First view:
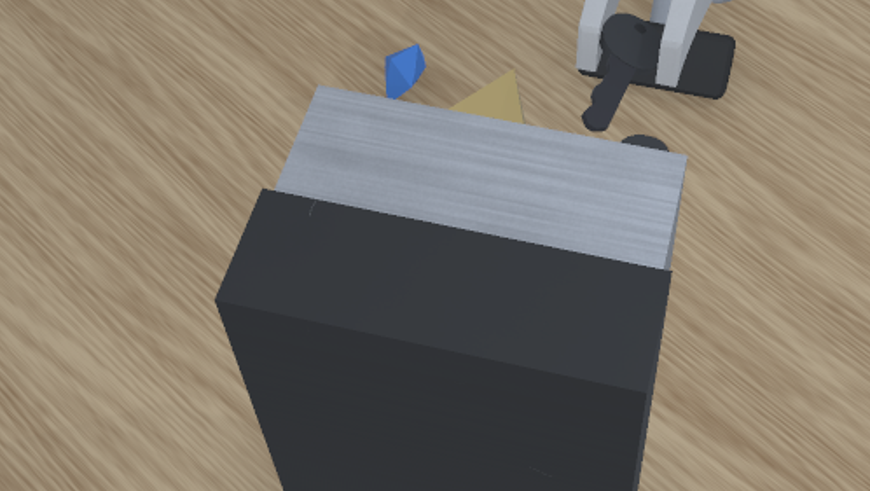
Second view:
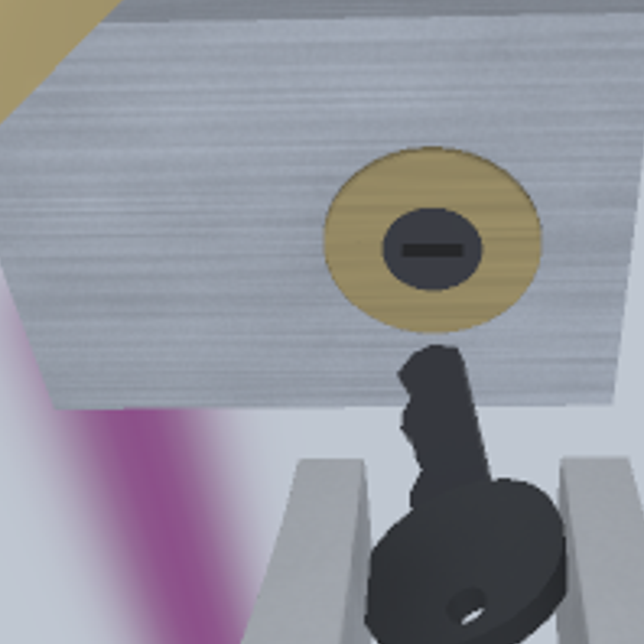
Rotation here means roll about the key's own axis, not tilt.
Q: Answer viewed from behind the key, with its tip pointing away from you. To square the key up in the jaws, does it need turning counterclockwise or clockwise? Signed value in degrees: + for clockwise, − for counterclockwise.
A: +23

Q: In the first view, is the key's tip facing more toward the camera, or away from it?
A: toward

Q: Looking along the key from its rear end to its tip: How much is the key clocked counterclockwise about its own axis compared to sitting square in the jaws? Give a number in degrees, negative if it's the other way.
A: +23

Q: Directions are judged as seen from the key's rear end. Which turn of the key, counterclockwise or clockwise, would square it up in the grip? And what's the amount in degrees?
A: 23° clockwise
